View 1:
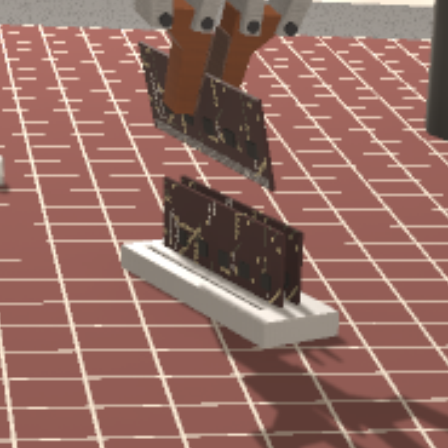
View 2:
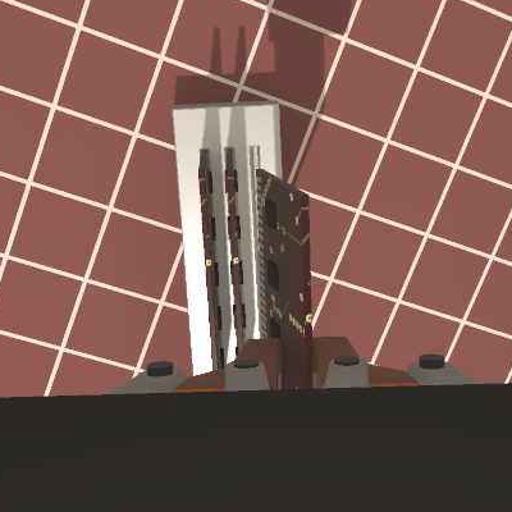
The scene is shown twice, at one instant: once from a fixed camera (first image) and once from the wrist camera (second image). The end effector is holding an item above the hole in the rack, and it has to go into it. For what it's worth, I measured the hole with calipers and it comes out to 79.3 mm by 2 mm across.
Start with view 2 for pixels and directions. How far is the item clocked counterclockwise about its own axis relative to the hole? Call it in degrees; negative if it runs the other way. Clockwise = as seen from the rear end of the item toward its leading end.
-1.2
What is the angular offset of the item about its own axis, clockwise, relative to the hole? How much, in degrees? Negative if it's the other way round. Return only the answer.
1.2
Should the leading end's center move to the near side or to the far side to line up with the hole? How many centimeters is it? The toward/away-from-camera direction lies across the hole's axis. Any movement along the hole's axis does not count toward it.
Far side, 0.33 cm
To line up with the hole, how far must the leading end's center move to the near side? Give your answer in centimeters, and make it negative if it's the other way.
-0.33
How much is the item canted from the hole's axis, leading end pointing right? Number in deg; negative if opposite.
-14.3
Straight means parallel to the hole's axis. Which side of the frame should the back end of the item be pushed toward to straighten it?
Left
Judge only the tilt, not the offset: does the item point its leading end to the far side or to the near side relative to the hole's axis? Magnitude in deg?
Far side, 1.3 degrees
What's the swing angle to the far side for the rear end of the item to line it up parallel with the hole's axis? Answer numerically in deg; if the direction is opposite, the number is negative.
1.3
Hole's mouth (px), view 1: (203, 276)
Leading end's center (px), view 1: (212, 157)
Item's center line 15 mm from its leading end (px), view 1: (205, 116)
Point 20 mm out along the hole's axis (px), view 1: (204, 221)
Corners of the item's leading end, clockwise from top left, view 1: (157, 128), (161, 127), (273, 188), (268, 190)
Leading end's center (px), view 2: (264, 326)
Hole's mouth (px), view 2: (260, 273)
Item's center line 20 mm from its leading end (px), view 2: (291, 360)
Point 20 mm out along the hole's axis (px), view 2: (264, 299)
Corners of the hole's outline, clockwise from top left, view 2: (251, 151), (258, 151), (269, 385), (263, 385)
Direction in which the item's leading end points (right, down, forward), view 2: [-0.37, -0.16, 0.92]
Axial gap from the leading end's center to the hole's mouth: 4.35 cm
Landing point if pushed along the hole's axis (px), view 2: (257, 263)
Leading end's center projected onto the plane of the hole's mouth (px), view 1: (210, 278)
